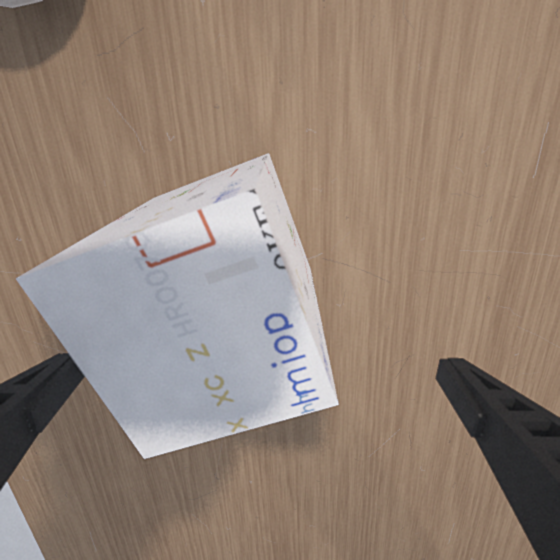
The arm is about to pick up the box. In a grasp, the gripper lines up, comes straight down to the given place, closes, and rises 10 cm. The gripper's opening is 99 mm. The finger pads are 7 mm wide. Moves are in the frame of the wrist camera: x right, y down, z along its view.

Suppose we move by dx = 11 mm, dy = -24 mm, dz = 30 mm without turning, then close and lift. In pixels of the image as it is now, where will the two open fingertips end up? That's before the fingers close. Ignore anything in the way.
(159, 278) and (430, 281)

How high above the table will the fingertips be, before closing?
55 mm

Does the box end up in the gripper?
No.
